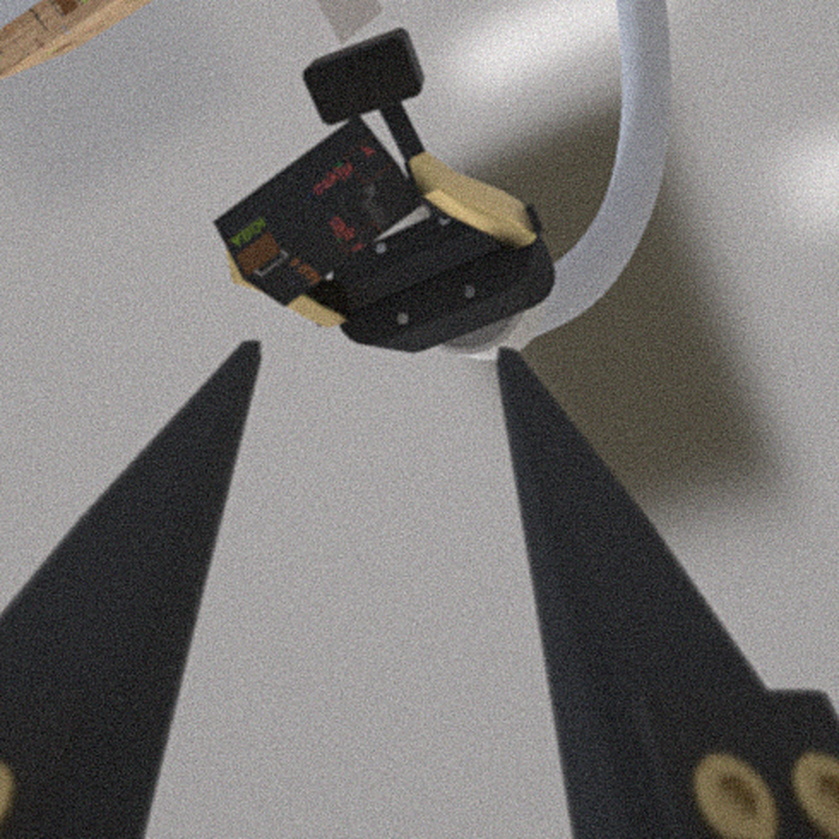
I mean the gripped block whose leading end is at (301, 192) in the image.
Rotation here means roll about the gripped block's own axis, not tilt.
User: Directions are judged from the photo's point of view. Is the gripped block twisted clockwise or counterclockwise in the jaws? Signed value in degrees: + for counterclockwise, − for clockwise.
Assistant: 18

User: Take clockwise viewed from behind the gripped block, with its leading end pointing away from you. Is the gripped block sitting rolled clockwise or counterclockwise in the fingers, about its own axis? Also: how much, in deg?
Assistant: clockwise, 18 degrees

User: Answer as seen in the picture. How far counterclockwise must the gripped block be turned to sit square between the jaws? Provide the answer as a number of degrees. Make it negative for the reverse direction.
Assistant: -18
